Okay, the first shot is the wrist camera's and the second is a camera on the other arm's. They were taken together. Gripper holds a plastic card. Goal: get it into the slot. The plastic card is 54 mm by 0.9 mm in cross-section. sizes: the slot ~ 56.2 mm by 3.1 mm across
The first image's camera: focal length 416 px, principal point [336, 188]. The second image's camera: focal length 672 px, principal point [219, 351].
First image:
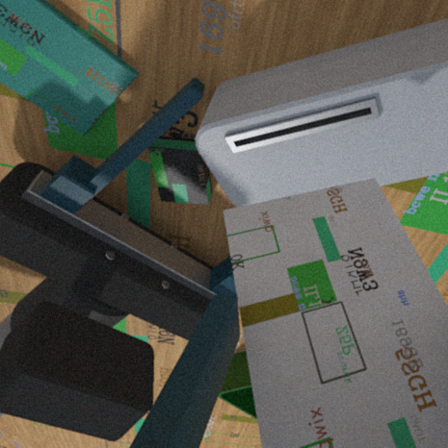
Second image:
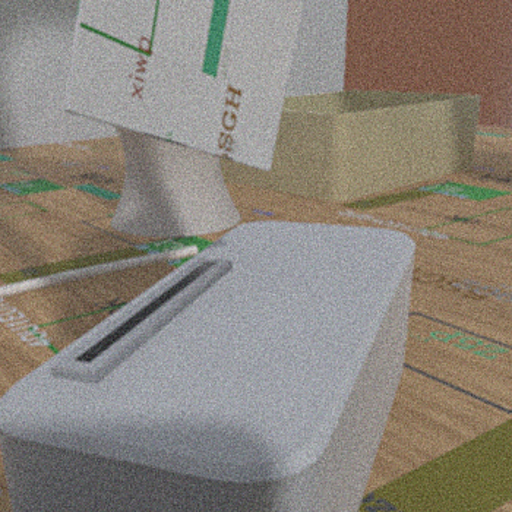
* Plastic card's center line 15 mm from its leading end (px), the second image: [201, 56]
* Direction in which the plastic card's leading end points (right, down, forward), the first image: [-0.30, -0.66, 0.68]
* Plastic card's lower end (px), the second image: [185, 146]
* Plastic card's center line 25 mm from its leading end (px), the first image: [322, 248]

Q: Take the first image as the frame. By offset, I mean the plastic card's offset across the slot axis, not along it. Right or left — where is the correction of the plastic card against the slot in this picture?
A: Left

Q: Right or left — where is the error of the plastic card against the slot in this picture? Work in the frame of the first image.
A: Right
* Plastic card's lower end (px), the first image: [302, 193]
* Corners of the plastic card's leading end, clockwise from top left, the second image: [71, 113], [75, 113], [266, 170], [262, 169]
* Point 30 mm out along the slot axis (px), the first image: [294, 178]
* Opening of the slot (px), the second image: [158, 302]

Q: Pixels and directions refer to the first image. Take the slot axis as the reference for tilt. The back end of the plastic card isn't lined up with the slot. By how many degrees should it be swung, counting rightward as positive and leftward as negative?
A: -17.6°

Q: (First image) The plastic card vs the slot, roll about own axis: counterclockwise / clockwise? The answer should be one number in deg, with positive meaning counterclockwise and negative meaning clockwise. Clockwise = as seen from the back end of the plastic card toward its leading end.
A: -16.3

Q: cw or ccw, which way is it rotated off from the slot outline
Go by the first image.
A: cw
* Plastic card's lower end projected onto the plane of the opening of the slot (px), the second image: [193, 307]
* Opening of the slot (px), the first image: [300, 127]
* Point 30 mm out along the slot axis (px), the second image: [147, 144]
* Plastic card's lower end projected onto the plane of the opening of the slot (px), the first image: [306, 143]

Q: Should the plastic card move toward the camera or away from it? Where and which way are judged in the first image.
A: toward
